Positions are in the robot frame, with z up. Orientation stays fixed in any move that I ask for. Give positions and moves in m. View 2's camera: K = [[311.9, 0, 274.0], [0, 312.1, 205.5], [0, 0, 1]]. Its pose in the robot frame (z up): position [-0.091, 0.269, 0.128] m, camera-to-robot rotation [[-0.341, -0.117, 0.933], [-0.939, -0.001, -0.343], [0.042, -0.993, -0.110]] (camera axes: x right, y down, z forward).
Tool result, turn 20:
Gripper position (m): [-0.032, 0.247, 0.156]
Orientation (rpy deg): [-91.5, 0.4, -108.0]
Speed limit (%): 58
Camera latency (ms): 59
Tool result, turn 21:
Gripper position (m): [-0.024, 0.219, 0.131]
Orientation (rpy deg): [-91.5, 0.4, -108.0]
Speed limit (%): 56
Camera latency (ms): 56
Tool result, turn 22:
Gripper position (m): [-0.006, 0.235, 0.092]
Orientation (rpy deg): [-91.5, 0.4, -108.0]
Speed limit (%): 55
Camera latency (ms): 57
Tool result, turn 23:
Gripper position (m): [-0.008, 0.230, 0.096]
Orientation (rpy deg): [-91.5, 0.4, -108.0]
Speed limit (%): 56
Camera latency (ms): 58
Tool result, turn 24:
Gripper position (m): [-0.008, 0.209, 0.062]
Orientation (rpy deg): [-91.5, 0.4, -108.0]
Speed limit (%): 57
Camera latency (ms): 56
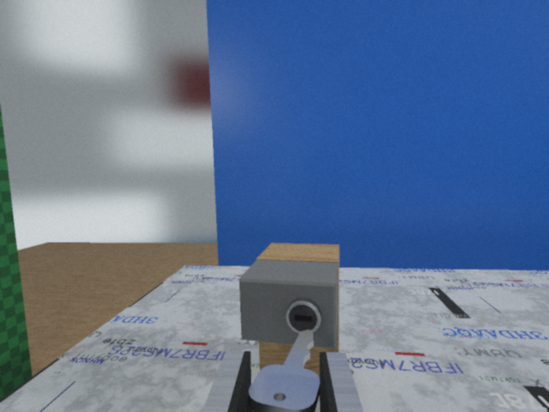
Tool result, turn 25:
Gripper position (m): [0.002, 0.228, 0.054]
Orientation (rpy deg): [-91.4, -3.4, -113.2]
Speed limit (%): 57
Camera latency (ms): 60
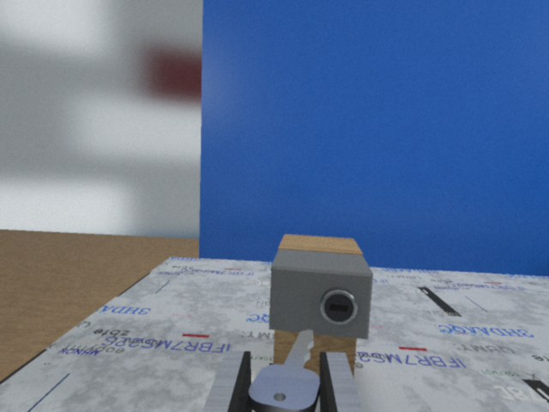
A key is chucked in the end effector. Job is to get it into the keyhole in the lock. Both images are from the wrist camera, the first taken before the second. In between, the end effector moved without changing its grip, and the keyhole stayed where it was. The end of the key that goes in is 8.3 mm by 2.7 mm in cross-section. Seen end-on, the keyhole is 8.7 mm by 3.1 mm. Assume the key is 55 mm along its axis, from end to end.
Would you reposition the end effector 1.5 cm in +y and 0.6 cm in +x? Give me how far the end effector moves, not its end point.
[0.006, 0.015, 0.000]
